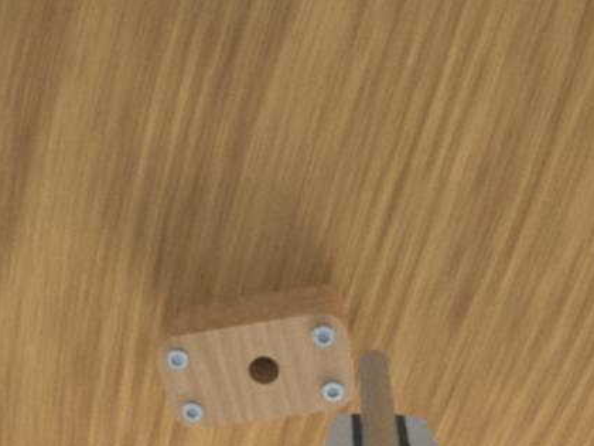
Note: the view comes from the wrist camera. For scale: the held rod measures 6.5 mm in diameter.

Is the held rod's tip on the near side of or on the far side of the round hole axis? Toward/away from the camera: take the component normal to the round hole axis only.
near side
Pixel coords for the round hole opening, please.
(263, 370)
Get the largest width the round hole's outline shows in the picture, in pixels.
31
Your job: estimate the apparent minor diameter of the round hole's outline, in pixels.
28
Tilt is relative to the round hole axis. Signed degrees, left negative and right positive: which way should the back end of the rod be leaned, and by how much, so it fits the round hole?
+2.0°
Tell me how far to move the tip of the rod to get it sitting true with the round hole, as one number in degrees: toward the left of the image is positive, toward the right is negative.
2.0°
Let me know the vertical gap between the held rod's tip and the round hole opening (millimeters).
6.9
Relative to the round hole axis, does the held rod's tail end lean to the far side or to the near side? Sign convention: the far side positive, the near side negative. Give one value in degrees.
0.0
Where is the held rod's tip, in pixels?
(373, 362)
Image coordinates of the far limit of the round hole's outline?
(264, 384)
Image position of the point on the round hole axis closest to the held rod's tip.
(261, 383)
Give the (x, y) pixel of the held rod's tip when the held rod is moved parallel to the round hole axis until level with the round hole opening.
(371, 350)
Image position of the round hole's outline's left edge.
(248, 370)
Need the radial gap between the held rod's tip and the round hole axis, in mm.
25.9
